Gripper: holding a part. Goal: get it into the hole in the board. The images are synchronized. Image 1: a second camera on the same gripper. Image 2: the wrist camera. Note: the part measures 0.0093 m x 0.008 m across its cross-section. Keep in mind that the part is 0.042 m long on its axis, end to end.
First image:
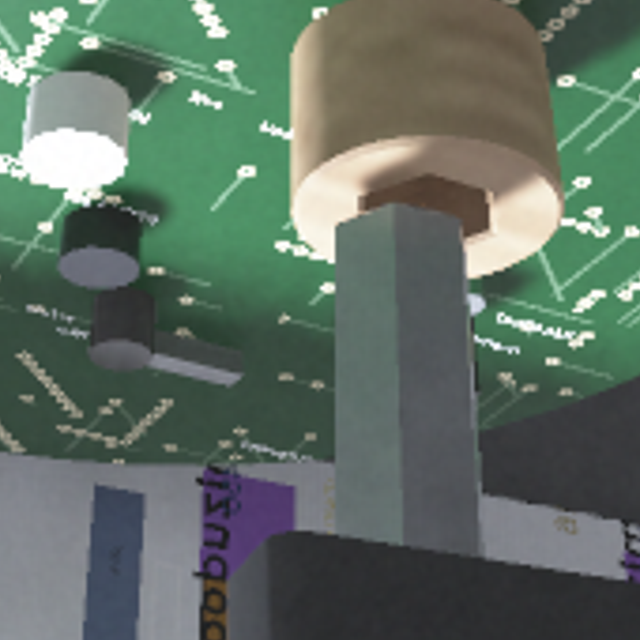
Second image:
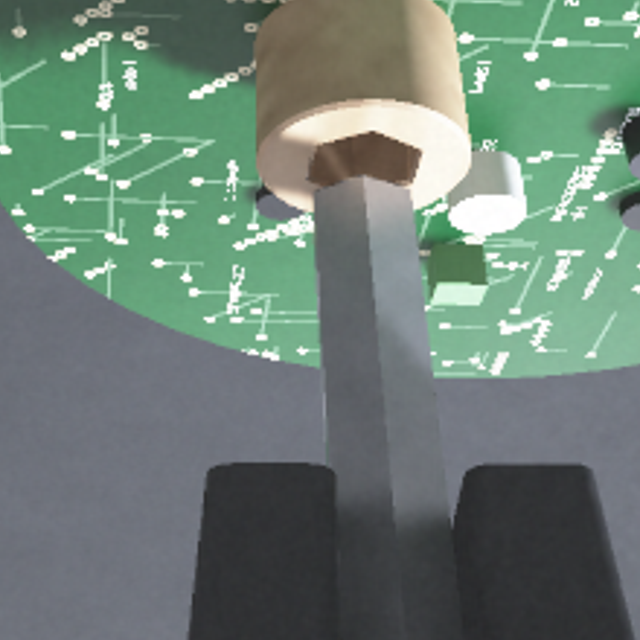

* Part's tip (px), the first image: (401, 232)
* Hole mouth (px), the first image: (428, 217)
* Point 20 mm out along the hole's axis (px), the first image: (449, 529)
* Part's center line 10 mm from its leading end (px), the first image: (406, 383)
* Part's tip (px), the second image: (360, 199)
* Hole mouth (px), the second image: (363, 165)
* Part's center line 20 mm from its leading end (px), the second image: (382, 450)
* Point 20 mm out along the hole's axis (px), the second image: (382, 410)
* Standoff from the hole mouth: 1.8 mm
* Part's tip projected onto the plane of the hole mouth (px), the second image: (359, 179)
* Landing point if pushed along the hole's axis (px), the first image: (399, 207)

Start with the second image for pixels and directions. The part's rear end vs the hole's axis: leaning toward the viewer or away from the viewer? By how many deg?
1° away

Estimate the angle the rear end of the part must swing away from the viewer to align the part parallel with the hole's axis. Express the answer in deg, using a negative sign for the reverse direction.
-1

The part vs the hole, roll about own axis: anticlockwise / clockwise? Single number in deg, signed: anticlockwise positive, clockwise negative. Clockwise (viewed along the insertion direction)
6

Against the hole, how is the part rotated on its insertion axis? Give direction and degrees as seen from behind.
Anticlockwise 6°

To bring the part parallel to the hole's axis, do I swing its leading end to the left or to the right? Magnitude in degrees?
1° right

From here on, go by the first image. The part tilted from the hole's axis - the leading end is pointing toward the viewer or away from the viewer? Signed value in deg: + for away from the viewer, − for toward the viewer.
0

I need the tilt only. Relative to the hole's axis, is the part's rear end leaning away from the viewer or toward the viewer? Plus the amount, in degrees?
0°
